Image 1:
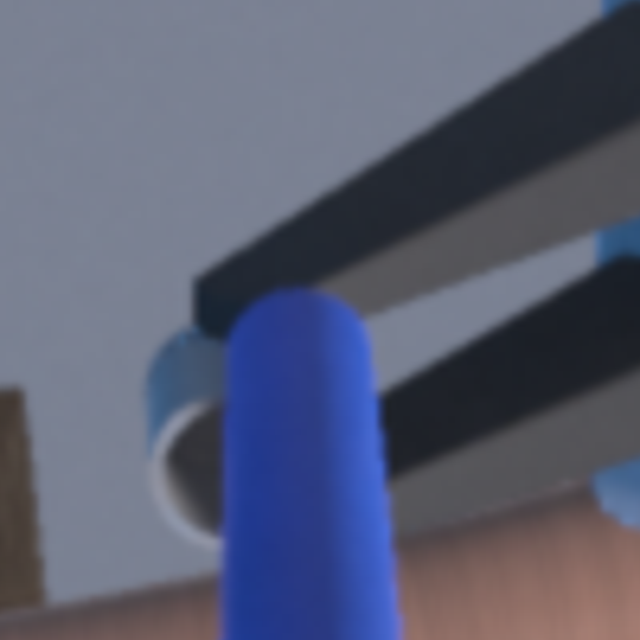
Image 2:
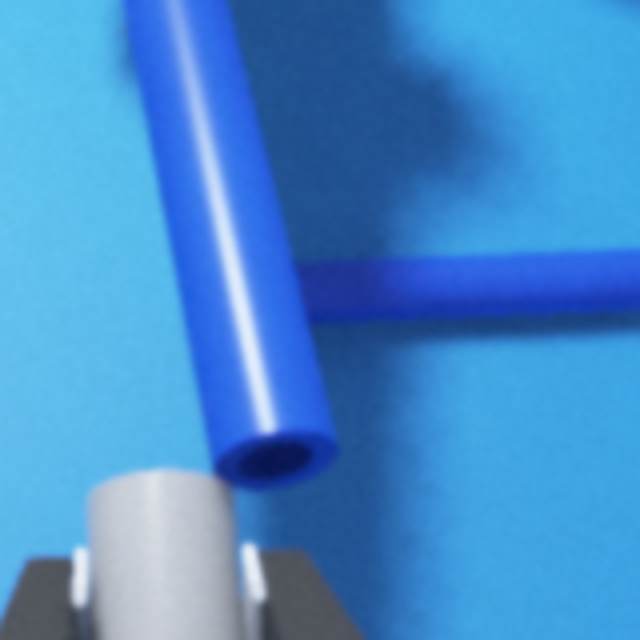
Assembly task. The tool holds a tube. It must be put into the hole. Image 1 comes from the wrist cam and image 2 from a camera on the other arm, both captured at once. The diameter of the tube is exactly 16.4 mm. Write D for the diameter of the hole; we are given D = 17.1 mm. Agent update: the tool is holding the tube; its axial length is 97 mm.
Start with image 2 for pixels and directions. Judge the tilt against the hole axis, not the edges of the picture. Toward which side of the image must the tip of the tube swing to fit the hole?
Left
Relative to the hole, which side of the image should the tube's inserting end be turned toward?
Left
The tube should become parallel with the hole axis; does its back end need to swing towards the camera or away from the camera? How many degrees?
towards, 3.9°
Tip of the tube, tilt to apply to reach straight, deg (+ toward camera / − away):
-3.9°
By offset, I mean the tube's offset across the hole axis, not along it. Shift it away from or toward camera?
Away
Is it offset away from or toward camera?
Toward
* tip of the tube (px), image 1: (299, 355)
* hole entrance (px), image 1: (235, 472)
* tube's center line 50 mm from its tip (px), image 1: (307, 582)
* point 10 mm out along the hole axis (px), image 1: (241, 505)
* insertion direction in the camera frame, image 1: [-0.07, -0.34, 0.94]
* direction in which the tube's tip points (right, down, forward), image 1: [0.00, -0.44, 0.90]
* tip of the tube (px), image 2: (275, 461)
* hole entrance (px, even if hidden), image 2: (160, 500)
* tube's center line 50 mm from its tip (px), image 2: (210, 166)
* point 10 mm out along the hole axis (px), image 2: (157, 432)
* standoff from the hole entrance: 1.9 mm
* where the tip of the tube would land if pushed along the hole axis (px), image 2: (276, 474)
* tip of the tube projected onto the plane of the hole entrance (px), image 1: (297, 349)
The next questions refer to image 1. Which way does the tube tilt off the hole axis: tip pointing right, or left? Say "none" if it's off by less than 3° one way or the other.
right
